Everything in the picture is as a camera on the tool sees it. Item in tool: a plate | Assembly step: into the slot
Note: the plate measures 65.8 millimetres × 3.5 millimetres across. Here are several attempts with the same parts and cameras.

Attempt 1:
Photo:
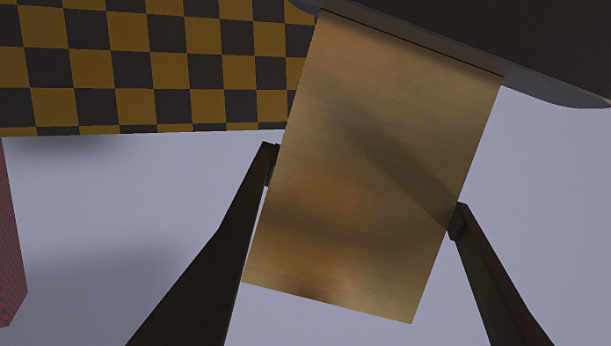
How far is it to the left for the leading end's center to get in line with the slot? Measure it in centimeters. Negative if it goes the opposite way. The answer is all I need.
0.00
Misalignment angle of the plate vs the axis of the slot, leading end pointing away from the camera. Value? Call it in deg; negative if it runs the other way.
0
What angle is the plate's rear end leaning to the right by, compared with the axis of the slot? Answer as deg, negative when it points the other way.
0
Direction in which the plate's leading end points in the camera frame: [0.30, -0.94, -0.17]

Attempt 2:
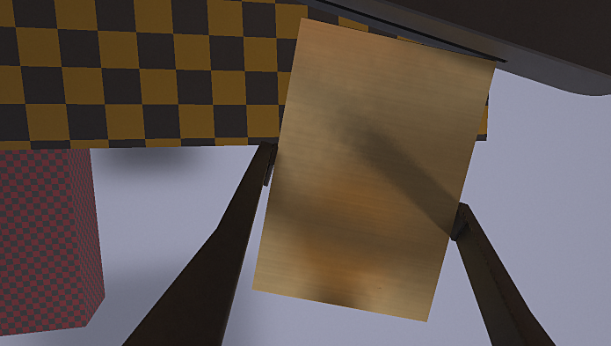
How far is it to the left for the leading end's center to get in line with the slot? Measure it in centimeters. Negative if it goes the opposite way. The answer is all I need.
-0.23
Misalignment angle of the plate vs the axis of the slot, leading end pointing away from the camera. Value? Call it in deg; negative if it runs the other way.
-1
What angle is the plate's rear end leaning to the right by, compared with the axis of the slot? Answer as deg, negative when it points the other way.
6
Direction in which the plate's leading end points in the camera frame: [0.20, -0.96, -0.19]

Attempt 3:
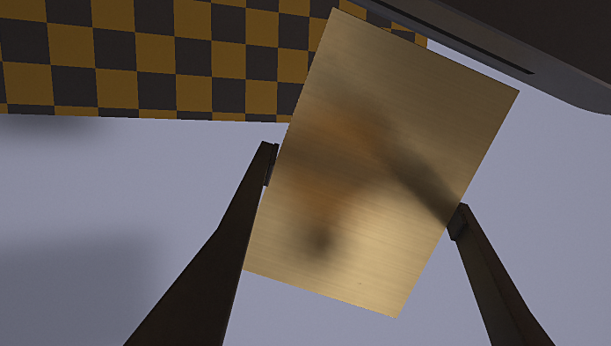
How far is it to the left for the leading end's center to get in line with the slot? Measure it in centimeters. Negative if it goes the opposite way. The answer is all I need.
-0.04
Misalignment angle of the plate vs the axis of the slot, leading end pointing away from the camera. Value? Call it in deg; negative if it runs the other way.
-10
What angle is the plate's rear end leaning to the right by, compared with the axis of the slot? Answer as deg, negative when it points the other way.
-3
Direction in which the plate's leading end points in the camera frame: [0.38, -0.86, -0.33]

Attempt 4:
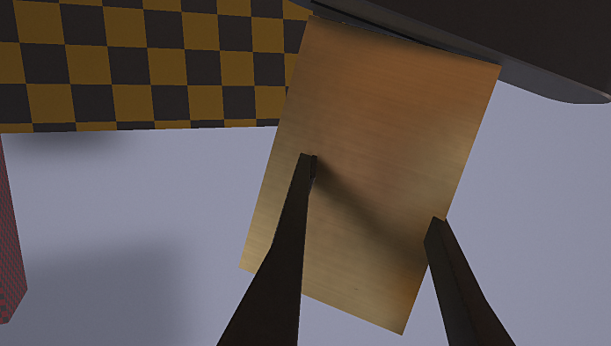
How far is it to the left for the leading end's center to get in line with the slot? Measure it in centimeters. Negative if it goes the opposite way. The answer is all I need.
-0.19
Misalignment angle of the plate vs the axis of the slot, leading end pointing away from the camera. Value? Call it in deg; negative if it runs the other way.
-1
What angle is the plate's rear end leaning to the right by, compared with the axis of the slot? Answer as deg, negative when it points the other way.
0
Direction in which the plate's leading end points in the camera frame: [0.30, -0.93, -0.20]
